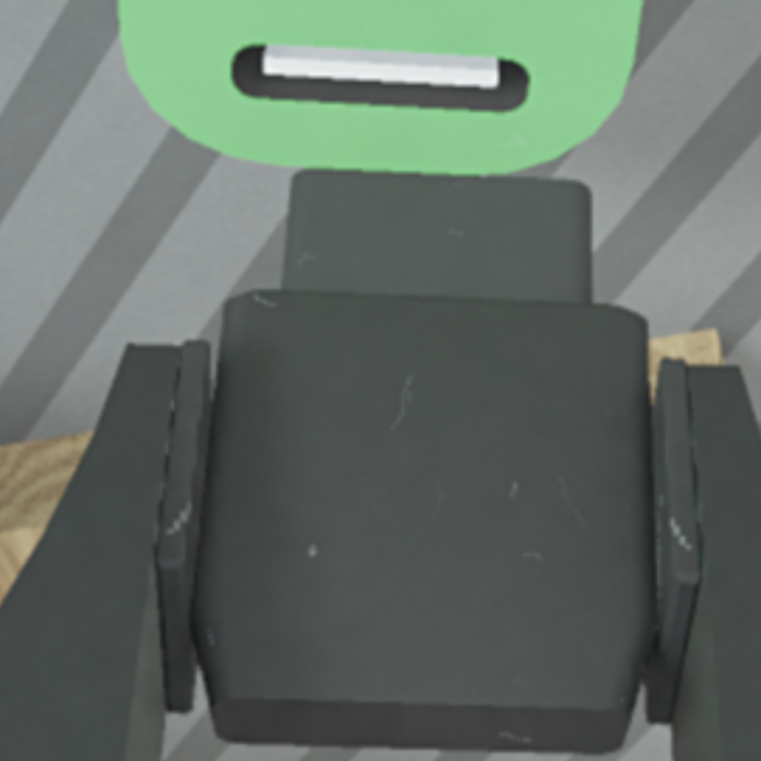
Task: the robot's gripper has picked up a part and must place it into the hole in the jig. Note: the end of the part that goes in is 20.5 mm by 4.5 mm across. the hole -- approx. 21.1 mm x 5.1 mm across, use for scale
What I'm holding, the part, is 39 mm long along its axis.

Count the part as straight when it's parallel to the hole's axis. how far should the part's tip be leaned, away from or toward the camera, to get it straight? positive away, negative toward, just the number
+10°

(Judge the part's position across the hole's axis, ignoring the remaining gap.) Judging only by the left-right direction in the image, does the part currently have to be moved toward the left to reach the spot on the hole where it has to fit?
Yes

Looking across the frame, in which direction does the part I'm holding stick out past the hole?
To the right.

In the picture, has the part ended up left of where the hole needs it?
No

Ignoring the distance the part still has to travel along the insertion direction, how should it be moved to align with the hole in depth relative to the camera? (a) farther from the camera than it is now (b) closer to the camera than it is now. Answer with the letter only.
b

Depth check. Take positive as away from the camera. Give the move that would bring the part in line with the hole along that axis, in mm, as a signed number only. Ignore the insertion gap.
-1.7

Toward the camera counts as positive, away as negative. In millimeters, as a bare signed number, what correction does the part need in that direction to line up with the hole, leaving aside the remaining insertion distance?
1.7
